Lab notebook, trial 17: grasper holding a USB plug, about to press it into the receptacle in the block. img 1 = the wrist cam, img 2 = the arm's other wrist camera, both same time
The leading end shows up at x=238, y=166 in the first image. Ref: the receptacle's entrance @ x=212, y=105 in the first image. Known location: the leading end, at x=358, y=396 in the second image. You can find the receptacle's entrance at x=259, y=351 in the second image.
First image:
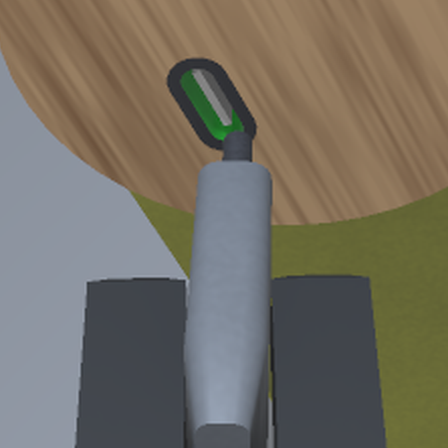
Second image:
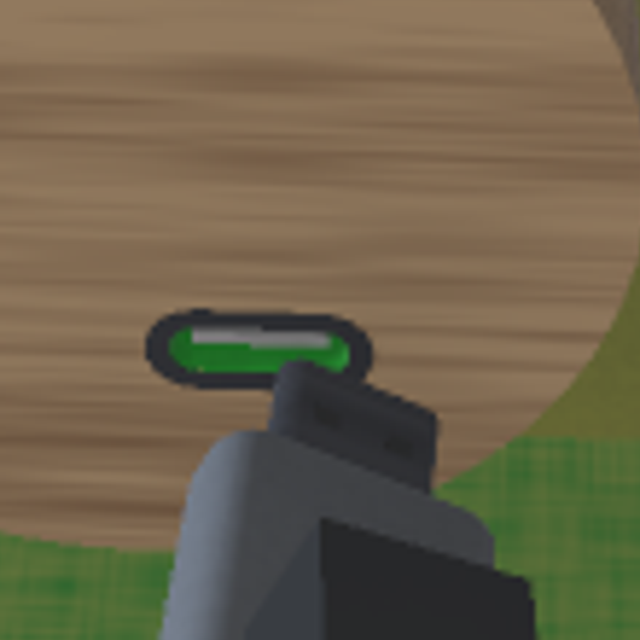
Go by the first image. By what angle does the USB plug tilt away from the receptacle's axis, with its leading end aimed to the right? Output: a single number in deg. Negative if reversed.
+1

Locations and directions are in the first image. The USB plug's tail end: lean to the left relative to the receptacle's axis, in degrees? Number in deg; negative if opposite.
+1

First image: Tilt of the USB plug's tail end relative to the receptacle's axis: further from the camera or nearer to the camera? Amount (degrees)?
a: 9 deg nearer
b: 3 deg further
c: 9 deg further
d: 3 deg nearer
d

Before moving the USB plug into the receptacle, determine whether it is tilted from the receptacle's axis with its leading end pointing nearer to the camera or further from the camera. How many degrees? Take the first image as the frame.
3 deg further

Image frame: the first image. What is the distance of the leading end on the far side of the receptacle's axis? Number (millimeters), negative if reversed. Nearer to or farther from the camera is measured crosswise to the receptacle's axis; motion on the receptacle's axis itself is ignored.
+4.3

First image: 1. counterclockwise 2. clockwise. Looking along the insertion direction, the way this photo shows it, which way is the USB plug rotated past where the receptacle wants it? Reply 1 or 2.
2
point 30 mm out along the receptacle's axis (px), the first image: x=203, y=386
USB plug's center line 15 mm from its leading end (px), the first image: x=231, y=292
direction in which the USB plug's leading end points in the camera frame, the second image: [0.10, -0.59, 0.80]
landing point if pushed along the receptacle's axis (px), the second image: x=360, y=351
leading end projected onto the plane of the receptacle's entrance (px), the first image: x=238, y=142

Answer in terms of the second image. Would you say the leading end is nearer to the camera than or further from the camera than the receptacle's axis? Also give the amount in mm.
0.5 mm nearer
